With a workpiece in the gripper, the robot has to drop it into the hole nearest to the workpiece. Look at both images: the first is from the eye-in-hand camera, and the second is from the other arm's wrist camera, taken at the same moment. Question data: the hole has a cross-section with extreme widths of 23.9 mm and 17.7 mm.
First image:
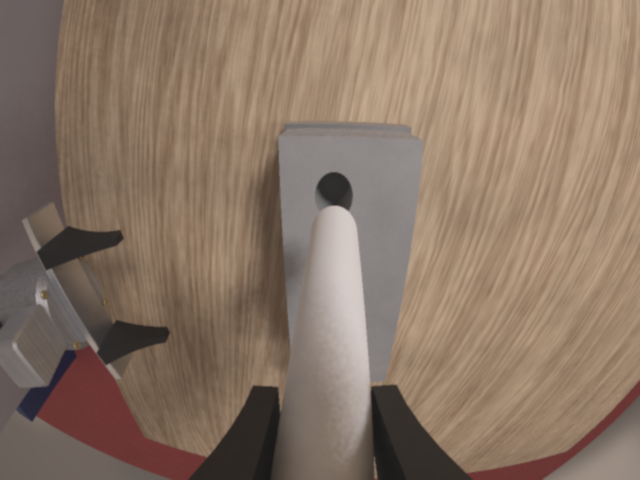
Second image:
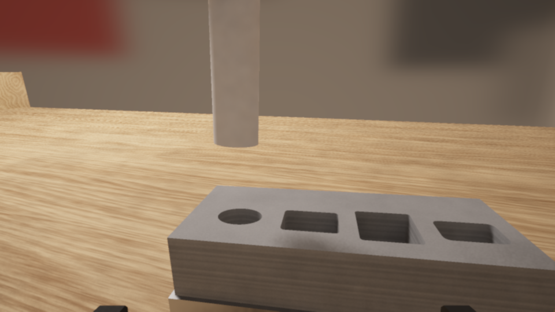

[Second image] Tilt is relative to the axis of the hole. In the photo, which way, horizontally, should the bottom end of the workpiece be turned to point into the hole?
Right
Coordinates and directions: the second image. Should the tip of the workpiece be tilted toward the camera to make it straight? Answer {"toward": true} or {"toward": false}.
{"toward": true}
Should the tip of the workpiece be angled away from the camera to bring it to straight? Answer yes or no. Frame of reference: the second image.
no
